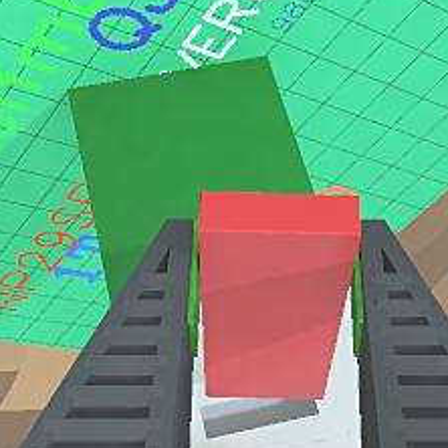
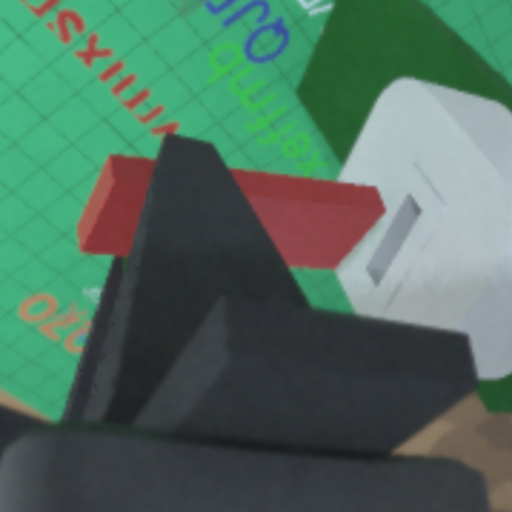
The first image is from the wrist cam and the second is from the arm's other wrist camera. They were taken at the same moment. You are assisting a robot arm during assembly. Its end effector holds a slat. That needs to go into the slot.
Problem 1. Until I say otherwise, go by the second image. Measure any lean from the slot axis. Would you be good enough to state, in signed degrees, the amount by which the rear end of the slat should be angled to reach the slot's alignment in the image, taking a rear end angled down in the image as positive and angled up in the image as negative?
-2°

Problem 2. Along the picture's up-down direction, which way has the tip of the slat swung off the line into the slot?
Upward

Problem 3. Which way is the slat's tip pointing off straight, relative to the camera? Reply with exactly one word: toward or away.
away

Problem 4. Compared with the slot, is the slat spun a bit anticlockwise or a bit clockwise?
clockwise

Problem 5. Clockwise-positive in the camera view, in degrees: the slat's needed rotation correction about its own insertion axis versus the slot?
-15°

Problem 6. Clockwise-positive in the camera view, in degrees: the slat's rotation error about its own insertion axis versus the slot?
15°

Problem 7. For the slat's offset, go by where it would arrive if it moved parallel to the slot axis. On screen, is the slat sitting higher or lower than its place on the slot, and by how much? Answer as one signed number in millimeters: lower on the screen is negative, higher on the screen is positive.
+1.2 mm

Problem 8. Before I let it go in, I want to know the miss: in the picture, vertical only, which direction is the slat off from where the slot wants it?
Up

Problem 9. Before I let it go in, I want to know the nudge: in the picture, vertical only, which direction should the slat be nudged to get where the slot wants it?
Down
